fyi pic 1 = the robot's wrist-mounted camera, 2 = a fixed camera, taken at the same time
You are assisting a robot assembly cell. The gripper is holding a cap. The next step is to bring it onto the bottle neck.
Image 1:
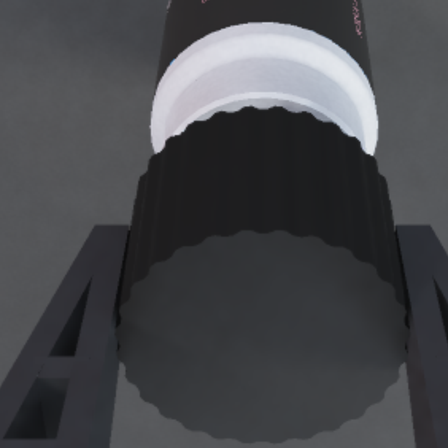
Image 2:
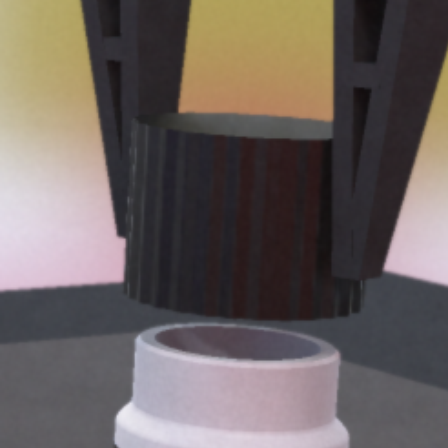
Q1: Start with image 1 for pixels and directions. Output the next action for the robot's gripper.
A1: It's lined up and straight, so push it straight on.
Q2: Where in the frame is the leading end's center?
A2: (262, 213)
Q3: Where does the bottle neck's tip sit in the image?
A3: (263, 183)
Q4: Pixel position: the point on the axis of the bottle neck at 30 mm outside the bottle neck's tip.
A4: (262, 333)
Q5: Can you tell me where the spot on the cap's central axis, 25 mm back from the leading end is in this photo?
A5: (262, 344)
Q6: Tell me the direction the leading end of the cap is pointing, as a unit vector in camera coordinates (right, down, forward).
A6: [0.00, -0.59, 0.81]
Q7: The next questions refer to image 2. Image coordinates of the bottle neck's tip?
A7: (237, 342)
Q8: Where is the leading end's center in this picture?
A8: (242, 298)
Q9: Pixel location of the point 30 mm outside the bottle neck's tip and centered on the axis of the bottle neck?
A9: (251, 136)
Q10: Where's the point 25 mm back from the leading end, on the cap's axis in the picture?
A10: (252, 126)
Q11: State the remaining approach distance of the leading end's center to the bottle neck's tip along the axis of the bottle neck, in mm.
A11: 6.6 mm
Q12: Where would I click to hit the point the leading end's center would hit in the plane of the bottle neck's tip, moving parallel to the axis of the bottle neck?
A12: (239, 342)
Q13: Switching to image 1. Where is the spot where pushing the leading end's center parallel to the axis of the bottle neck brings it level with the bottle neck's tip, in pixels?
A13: (262, 185)
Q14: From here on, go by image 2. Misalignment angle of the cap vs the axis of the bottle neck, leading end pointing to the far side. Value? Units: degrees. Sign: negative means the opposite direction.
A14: 0.0
